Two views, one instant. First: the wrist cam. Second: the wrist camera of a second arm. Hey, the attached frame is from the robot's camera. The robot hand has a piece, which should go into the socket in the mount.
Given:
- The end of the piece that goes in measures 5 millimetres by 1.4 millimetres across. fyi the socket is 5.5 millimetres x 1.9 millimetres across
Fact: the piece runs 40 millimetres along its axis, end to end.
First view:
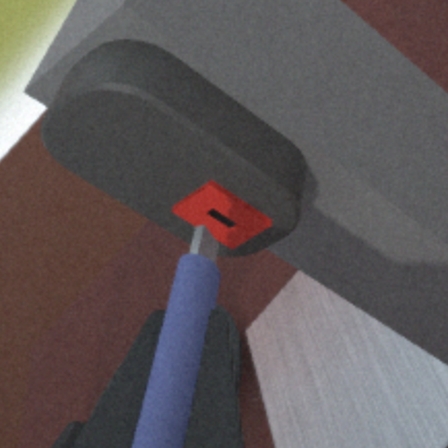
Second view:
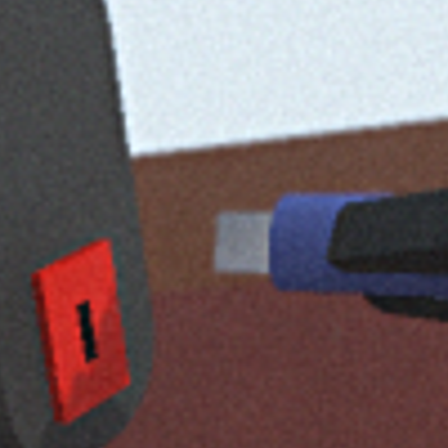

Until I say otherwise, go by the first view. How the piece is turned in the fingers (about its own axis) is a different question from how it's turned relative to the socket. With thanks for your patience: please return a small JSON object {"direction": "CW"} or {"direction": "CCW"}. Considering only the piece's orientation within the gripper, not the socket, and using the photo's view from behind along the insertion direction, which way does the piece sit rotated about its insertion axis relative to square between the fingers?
{"direction": "CCW"}
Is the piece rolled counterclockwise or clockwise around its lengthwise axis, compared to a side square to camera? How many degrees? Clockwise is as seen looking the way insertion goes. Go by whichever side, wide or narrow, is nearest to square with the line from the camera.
35.5° counterclockwise
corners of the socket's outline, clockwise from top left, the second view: (76, 305), (89, 298), (98, 357), (85, 364)
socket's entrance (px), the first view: (221, 218)
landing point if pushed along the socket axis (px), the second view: (122, 238)
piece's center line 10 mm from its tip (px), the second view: (325, 244)
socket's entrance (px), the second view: (87, 331)
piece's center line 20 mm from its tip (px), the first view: (179, 362)
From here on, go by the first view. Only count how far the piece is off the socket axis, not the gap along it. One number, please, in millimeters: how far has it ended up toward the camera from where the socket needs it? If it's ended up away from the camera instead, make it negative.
+9.4 mm
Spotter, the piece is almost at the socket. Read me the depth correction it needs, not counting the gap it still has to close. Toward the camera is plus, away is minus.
-9.4 mm
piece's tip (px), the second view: (220, 242)
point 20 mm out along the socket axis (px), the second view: (284, 347)
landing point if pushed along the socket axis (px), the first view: (220, 181)
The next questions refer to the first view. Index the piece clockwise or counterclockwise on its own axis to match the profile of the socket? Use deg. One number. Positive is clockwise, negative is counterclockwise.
-21.8
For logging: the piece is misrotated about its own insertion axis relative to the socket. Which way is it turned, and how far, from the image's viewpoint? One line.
clockwise 21.8 degrees
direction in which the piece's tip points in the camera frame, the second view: [-0.79, -0.09, 0.61]
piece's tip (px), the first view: (207, 235)
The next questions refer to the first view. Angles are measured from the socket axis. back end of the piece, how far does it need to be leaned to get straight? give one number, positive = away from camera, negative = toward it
+1.8°
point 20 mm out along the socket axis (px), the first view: (196, 329)
